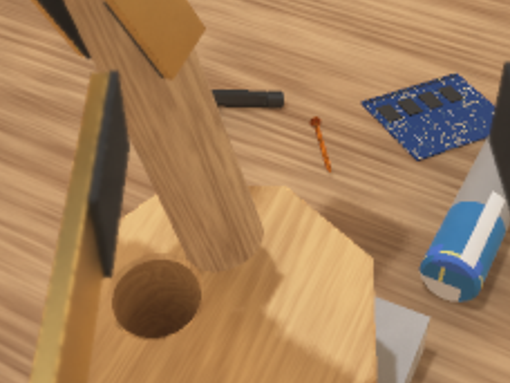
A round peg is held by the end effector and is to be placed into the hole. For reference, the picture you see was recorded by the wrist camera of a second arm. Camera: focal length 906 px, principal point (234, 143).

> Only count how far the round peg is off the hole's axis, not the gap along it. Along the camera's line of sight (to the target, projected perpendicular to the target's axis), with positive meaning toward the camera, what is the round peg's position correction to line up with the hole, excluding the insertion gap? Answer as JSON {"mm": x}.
{"mm": 3.8}

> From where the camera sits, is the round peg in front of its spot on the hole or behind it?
behind

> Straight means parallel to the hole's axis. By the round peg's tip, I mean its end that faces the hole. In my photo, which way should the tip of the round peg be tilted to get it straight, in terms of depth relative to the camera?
Away from the camera

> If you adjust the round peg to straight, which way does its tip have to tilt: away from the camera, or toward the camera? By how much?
Away from the camera, 10 degrees

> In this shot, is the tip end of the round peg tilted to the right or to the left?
It's tilted to the right.

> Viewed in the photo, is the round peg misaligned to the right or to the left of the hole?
Right

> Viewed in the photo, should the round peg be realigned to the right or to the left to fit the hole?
Left

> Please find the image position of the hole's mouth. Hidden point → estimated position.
(155, 295)

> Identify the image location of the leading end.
(225, 243)

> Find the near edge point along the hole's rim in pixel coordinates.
(163, 334)

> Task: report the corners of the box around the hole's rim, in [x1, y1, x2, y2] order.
[111, 256, 200, 336]

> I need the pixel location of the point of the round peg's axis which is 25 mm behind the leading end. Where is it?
(204, 192)

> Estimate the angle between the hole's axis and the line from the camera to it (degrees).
32

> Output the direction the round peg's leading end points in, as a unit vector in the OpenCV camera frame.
[0.27, 0.71, 0.64]

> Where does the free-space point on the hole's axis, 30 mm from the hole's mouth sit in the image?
(141, 247)

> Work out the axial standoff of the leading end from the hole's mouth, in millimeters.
16.0

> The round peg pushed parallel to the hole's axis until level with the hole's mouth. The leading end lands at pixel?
(229, 268)

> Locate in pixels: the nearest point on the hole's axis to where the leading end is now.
(148, 270)
